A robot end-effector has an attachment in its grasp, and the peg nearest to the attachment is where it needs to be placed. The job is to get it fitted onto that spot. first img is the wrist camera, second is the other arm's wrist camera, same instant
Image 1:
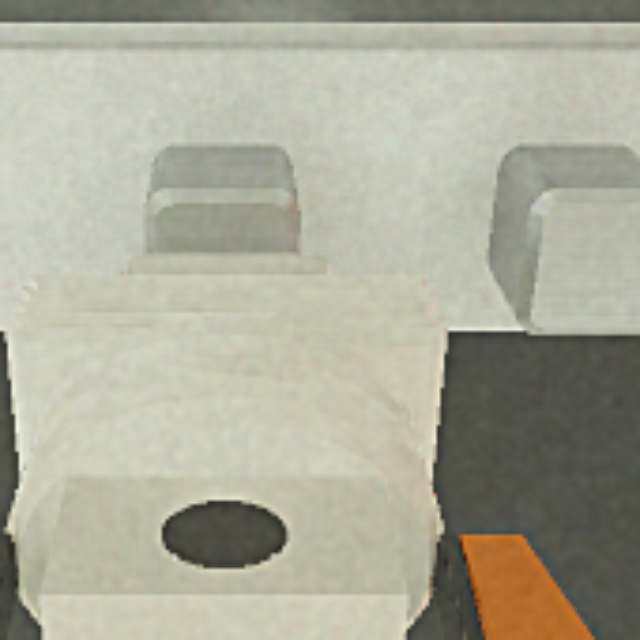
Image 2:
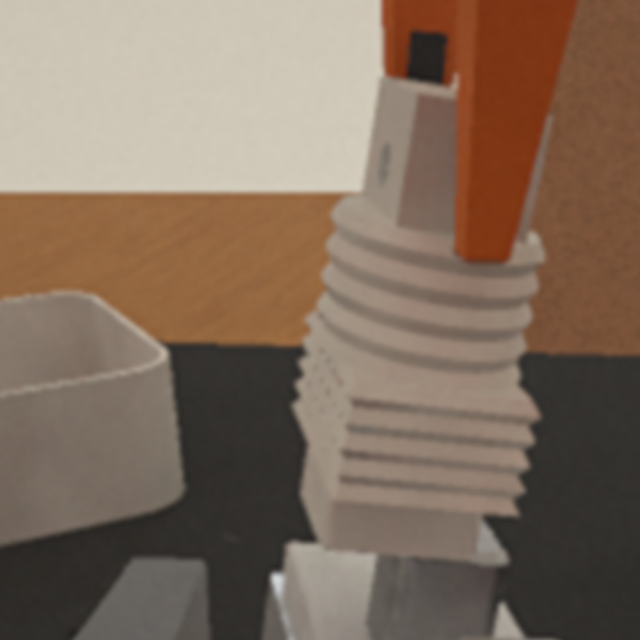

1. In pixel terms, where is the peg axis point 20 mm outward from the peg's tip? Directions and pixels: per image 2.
(462, 443)

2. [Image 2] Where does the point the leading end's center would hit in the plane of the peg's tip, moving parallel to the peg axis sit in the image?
(384, 527)

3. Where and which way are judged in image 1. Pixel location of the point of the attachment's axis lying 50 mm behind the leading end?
(225, 503)

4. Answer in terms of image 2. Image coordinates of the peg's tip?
(446, 530)

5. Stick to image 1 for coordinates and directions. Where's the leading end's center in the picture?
(227, 350)

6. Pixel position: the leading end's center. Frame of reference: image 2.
(384, 525)

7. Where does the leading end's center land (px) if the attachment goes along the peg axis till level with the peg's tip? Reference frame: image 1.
(227, 349)

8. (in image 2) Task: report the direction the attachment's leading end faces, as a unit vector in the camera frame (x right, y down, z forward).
[-0.17, 0.92, 0.34]

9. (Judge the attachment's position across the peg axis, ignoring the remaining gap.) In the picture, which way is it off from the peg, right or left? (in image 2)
left

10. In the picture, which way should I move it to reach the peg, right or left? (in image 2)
right

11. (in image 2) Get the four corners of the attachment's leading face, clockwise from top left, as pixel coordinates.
(299, 491), (440, 503), (476, 562), (321, 550)

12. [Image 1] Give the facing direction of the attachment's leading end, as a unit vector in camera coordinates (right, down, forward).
[0.00, -0.52, 0.85]

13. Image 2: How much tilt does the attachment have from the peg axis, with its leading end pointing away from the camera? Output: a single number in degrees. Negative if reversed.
0

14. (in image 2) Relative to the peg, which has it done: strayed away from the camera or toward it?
toward

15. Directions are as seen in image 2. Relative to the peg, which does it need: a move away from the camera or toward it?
away

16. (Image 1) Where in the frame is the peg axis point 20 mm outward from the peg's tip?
(222, 316)

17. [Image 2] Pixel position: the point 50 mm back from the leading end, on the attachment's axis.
(426, 295)

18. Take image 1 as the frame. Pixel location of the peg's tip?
(222, 268)

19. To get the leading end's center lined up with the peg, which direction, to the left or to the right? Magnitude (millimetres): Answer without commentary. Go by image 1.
left, 0.8 mm
